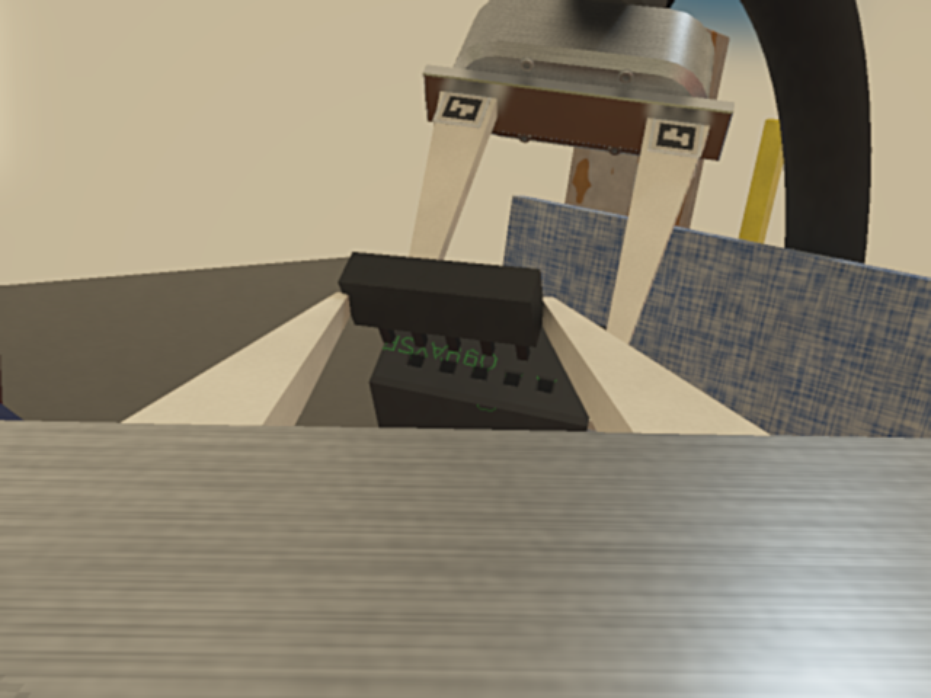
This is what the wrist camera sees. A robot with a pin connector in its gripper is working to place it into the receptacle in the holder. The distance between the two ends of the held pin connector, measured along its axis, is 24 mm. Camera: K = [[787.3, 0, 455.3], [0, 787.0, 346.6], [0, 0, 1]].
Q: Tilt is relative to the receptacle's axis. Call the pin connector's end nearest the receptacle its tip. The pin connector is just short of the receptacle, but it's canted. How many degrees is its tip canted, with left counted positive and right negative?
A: -6.7°
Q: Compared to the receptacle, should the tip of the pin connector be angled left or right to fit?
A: Left.
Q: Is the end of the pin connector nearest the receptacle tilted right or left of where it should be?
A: right
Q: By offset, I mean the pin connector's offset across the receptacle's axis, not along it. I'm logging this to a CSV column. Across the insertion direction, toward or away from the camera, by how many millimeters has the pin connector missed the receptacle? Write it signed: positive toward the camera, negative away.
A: 1.7
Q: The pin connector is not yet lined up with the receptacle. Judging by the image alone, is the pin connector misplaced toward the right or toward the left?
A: Toward the left
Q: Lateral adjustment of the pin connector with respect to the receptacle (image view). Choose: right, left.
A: Right
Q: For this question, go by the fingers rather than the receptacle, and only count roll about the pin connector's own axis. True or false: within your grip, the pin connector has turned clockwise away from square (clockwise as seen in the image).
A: True
